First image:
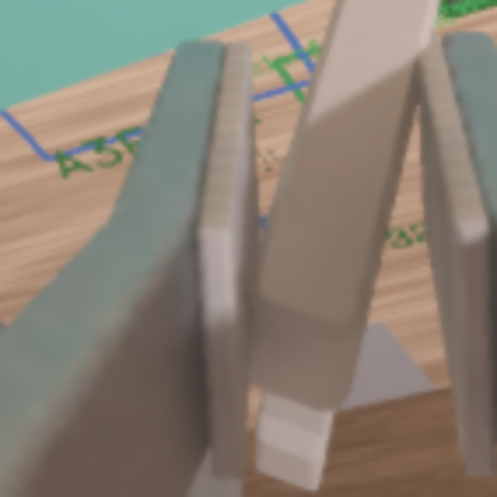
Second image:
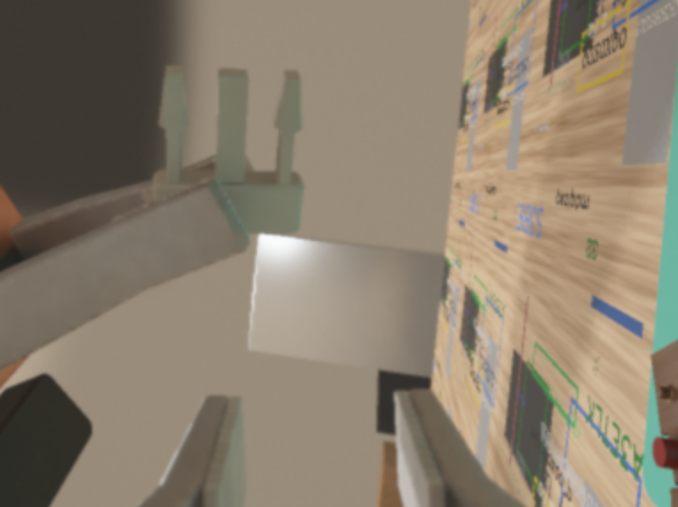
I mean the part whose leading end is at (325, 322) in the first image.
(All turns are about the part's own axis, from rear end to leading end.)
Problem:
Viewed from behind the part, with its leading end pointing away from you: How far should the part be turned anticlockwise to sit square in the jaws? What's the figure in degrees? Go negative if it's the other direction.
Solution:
17
